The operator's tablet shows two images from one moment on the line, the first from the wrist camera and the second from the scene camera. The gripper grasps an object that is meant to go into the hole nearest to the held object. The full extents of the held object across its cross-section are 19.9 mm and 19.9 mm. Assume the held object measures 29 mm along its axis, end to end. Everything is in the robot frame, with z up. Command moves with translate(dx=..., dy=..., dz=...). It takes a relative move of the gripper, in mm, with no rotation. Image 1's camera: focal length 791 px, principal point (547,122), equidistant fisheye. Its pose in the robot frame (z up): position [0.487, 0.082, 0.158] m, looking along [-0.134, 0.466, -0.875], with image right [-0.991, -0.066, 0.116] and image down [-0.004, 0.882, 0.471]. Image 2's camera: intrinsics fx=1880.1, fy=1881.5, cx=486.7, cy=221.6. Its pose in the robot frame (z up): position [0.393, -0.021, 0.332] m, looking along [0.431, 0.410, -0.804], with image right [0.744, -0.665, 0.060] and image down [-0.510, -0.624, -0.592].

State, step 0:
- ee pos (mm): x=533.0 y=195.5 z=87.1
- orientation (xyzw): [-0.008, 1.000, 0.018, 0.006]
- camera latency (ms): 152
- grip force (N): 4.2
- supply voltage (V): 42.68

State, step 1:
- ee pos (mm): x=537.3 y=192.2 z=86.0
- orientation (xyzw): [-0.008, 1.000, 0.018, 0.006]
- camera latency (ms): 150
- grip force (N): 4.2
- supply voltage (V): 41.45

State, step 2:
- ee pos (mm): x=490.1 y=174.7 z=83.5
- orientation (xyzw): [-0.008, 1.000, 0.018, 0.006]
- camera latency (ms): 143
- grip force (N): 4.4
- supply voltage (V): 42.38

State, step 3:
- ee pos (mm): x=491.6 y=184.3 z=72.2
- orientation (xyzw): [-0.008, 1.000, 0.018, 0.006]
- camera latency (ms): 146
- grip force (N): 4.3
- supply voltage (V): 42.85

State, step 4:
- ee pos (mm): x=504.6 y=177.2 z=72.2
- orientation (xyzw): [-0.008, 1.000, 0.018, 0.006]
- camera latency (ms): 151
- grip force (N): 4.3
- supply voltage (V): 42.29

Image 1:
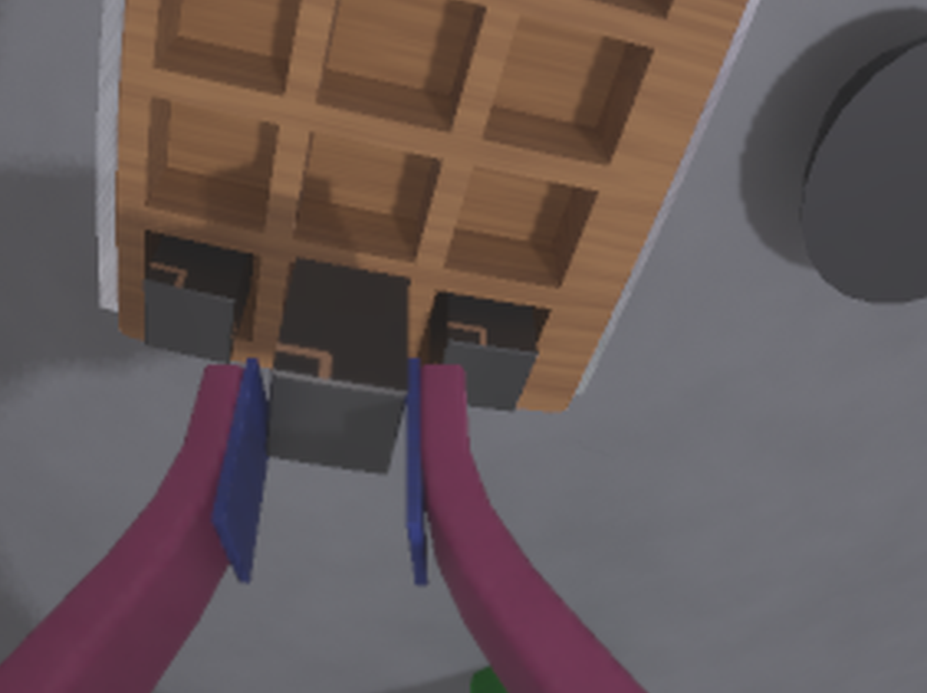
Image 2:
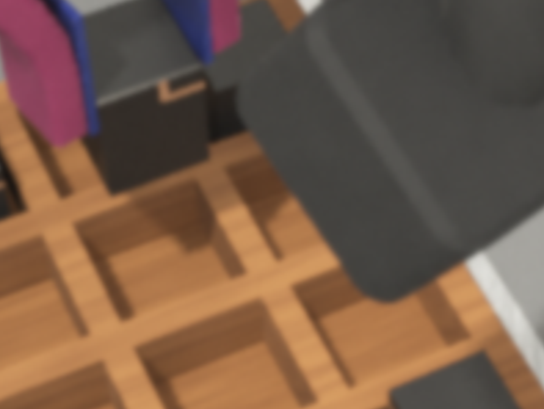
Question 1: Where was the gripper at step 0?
x=533.0 y=195.5 z=87.1
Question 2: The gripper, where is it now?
x=504.6 y=177.2 z=72.2
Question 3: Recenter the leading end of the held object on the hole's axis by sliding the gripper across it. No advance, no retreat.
translate(dx=-1.7, dy=-4.7, dz=0.0)
